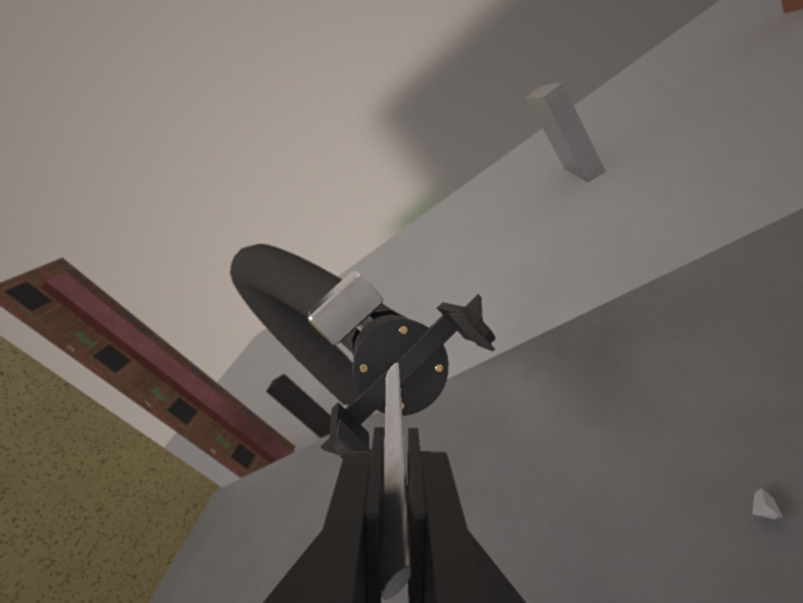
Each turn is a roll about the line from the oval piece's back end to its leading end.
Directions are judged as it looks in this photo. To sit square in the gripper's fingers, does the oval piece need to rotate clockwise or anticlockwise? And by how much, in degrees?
anticlockwise, 32°
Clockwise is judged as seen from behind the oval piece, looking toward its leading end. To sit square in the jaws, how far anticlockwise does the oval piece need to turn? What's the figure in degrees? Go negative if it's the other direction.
+32
